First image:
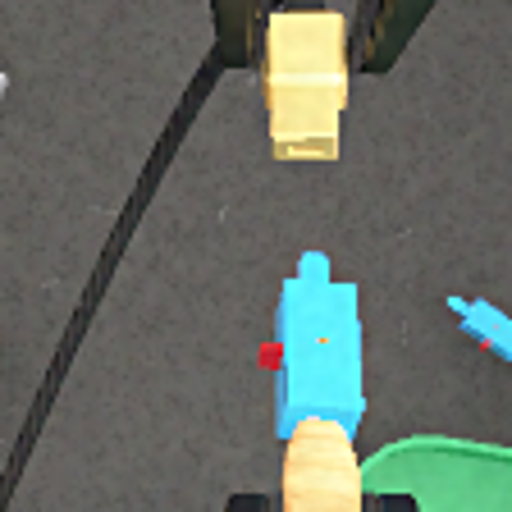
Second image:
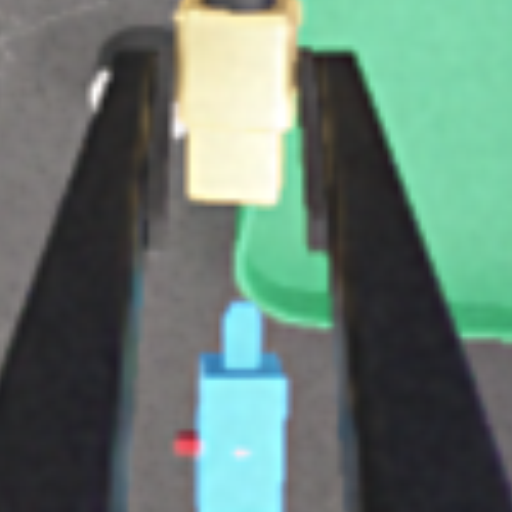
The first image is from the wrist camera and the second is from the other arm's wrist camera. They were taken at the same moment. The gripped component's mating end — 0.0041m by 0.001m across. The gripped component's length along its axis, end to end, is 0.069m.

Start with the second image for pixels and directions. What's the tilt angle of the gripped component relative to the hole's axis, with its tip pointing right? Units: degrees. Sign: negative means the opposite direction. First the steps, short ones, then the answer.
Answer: Tip at (243, 304)
20 mm back along its center line: (238, 444)
If it were straight, that would be at (239, 424)
The difference has a component of 0.7 px left
At about 7.78 px/mm, that's 0.7 / 7.78 = 0.1 mm
Its back end leans asin(0.1 / 20) = 0° that way
Answer: 0
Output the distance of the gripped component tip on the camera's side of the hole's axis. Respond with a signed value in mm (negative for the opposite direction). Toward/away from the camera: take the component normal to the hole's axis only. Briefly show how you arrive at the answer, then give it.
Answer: The second image: tip at (243, 304), hole at (234, 187)
The first image: tip at (314, 254), hole at (305, 149)
Let g be the gap along the axis, d the offset away from the second image's camera, and s the offset to the right in the second image
s ≈ 1.3 mm
In the second image it looks 14.8 mm out along the axis: 0.87 g - 0.5 d = 14.8
In the first image it looks 15.4 mm out along the axis: 0.84 g + 0.54 d + 0.04 s = 15.4
Solving: g = 17.6 mm, d = 1.0 mm
Answer: -1.0
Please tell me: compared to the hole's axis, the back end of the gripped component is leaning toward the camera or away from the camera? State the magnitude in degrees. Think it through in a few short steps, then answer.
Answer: Tip at (243, 304)
20 mm back along its center line: (238, 444)
If it were straight, that would be at (239, 424)
The difference has a component of 23.8 px toward the camera
At about 4.84 px/mm, that's 23.8 / 4.84 = 4.9 mm
Its back end leans asin(4.9 / 20) = 14° that way, so its tip points away from the camera
Answer: toward, 14 deg
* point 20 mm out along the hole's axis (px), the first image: (305, 265)
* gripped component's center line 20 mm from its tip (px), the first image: (317, 363)
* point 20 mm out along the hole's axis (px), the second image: (232, 323)
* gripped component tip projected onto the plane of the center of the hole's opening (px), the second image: (246, 183)
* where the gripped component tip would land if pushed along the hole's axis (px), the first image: (313, 153)
